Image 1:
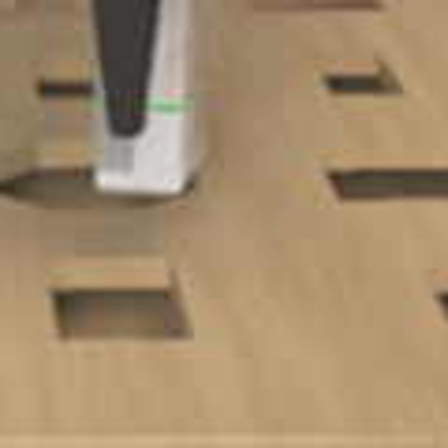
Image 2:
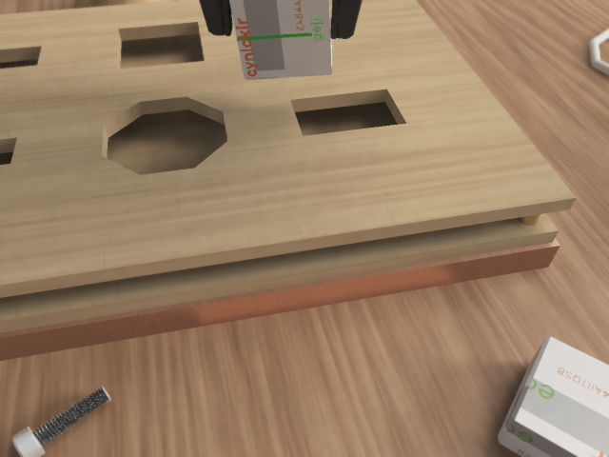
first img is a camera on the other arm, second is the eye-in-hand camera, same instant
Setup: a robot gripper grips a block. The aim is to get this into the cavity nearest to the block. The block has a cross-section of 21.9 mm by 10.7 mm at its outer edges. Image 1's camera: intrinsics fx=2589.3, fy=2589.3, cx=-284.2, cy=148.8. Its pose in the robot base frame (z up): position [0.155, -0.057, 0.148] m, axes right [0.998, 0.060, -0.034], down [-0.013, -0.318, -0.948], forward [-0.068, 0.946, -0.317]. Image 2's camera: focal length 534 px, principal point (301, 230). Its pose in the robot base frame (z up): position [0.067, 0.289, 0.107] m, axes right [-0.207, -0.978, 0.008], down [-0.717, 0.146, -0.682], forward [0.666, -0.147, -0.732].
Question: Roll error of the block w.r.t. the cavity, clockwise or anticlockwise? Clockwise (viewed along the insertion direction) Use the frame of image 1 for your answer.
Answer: Clockwise
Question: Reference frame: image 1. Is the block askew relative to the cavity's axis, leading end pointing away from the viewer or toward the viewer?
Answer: Toward
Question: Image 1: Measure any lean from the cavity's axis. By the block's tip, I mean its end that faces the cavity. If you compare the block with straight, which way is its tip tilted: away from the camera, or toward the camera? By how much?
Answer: Toward the camera, 6 degrees
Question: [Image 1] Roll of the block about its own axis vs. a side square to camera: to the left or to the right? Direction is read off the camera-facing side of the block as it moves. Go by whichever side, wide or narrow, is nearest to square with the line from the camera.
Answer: Left
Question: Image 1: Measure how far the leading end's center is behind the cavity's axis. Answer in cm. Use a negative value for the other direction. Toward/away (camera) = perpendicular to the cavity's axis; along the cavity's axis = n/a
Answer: 1.5
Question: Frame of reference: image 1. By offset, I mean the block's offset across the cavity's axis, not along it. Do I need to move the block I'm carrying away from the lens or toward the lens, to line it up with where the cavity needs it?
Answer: I need to move it toward the lens.
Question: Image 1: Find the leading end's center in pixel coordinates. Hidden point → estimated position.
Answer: (150, 174)
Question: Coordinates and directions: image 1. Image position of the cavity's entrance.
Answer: (116, 297)
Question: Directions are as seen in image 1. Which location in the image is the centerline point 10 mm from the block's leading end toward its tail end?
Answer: (152, 99)
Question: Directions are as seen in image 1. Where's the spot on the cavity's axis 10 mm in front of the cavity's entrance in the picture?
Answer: (117, 223)
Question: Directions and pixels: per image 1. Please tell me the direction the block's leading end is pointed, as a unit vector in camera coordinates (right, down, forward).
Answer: [0.02, 0.97, 0.22]
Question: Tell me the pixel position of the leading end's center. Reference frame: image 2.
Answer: (289, 67)
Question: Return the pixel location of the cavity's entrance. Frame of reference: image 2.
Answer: (347, 111)
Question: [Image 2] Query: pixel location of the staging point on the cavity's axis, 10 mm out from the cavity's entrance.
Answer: (349, 78)
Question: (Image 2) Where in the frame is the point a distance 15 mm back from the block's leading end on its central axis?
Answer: (282, 10)
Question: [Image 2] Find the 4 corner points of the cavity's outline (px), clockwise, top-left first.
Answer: (290, 99), (387, 89), (406, 123), (302, 136)
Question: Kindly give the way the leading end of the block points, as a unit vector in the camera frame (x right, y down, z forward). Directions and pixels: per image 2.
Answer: [0.09, 0.67, 0.74]
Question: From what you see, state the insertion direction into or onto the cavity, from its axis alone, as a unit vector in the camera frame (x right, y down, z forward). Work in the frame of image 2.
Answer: [-0.01, 0.68, 0.73]
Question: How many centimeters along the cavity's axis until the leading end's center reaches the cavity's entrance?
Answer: 1.1 cm
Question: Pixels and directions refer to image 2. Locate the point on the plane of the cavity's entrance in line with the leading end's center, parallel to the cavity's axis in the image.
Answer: (289, 105)
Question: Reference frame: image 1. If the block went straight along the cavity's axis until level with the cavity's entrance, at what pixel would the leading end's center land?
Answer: (149, 256)
